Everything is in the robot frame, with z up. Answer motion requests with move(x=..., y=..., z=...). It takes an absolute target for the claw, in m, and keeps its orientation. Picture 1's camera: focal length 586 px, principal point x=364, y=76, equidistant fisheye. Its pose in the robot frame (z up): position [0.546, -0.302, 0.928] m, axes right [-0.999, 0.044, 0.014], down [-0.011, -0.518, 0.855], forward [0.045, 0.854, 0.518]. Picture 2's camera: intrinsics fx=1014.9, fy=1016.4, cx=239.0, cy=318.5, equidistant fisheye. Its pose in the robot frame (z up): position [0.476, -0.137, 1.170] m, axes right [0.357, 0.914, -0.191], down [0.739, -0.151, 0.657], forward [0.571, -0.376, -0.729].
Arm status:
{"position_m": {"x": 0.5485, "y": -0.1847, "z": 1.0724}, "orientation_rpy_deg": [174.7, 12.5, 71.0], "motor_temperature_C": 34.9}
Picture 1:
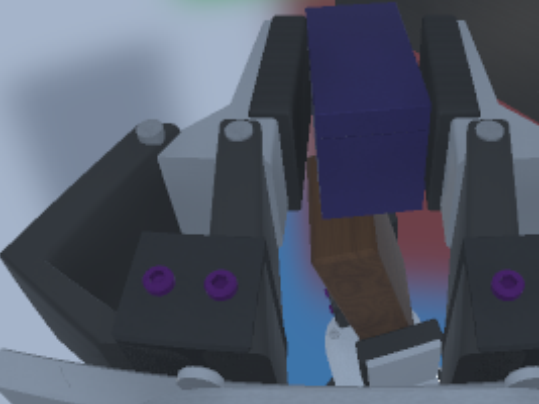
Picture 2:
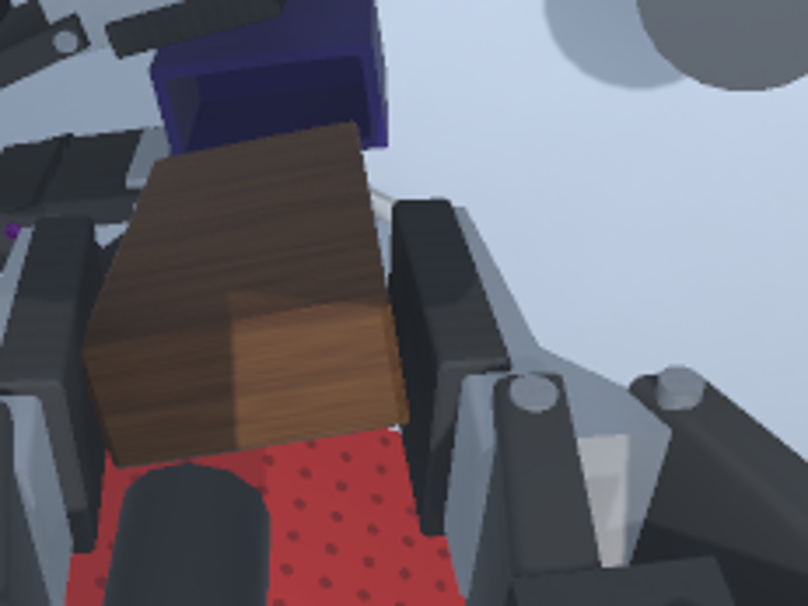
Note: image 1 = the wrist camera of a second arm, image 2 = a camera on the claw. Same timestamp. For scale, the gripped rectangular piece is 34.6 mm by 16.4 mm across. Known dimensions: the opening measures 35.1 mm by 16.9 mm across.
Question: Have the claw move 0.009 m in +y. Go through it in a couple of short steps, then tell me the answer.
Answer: Now at {"x": 0.5485, "y": -0.1847, "z": 1.0724}
Move by {"x": 0.0000, "y": 0.0090, "z": 0.0000}
x: 0.5485 + 0.0000 = 0.5485
y: -0.1847 + 0.0090 = -0.1757
z: 1.0724 + 0.0000 = 1.0724
Answer: move(x=0.5485, y=-0.1757, z=1.0724)
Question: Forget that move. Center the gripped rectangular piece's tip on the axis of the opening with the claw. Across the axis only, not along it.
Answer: move(x=0.5427, y=-0.1830, z=1.0724)
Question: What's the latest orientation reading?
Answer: [174.7, 12.5, 71.0]
